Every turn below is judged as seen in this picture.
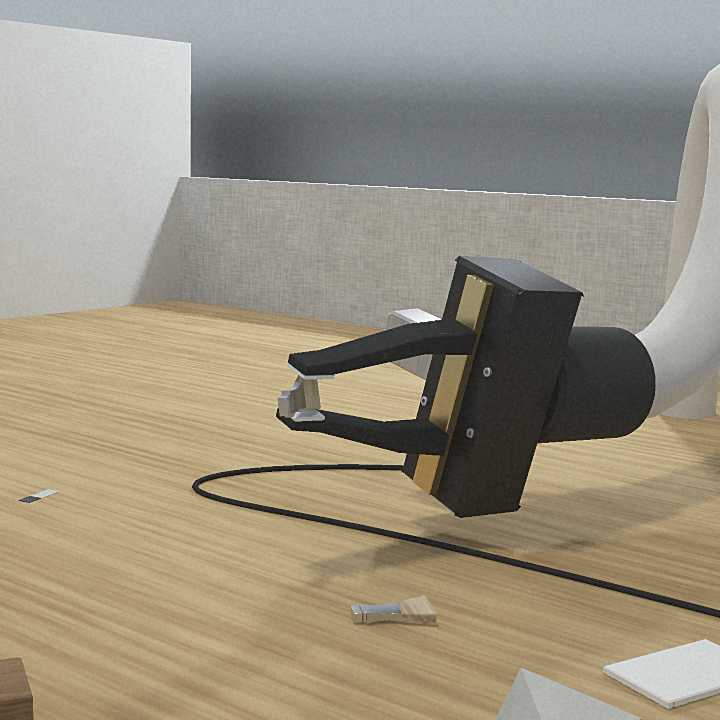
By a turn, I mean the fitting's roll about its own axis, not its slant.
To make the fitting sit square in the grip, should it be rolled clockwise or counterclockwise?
clockwise
